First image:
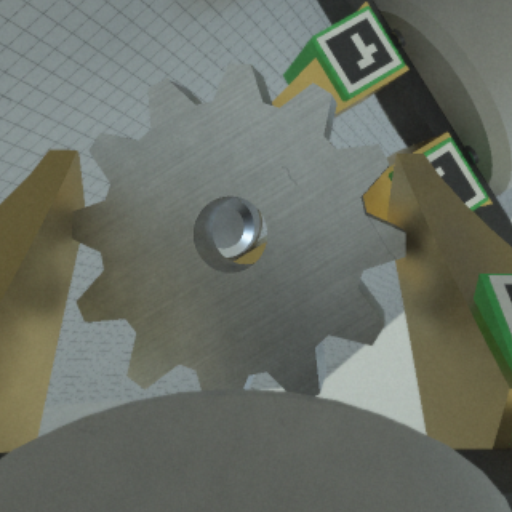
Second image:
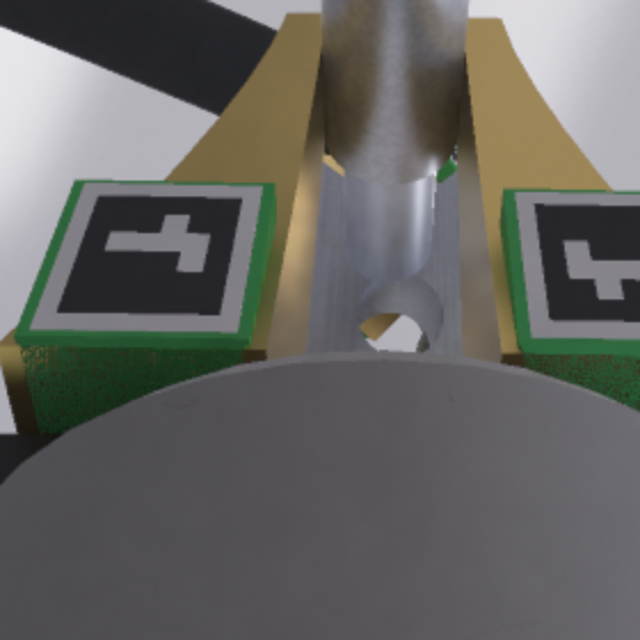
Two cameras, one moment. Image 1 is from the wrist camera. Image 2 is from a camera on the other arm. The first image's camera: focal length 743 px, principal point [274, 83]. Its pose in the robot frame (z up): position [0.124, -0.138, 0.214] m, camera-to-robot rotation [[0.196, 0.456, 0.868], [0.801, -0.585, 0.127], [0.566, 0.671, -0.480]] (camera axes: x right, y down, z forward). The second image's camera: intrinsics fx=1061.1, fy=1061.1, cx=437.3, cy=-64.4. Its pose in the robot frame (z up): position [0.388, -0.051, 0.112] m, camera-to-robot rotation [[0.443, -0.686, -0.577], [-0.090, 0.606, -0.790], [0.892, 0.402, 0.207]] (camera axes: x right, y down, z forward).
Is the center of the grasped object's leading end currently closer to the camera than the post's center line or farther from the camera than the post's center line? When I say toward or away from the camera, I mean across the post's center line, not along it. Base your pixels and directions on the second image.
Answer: closer
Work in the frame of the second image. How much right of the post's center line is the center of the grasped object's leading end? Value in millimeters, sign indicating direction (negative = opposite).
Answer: 2.3
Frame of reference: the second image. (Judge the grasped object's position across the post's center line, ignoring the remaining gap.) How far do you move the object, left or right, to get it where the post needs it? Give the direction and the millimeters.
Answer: 2.3 mm left
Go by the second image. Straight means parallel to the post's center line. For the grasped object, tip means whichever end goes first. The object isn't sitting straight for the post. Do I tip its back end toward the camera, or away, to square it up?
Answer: Toward
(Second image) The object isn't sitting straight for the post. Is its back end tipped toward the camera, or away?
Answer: Away
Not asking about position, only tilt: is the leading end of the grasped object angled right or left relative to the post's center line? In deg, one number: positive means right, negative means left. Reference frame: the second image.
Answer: 5
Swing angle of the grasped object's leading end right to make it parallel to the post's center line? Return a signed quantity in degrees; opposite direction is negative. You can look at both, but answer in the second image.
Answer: -5
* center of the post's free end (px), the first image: [223, 227]
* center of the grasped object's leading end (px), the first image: [245, 229]
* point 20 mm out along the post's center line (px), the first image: [221, 232]
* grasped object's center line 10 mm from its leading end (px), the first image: [235, 232]
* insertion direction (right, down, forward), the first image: [-0.05, 0.15, 0.99]
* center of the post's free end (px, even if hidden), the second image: [387, 253]
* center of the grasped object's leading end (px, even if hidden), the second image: [400, 314]
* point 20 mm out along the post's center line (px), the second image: [385, 330]
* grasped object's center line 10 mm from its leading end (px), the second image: [393, 341]
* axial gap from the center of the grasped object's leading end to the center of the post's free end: 9.7 mm
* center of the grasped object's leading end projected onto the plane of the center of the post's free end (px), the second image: [402, 275]
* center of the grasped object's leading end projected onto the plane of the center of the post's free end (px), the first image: [244, 227]
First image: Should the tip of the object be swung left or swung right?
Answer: It should be swung left.
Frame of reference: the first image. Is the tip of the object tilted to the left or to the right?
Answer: The tip is tilted to the right.
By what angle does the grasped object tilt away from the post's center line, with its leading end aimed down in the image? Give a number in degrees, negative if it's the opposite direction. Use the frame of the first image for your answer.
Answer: 0
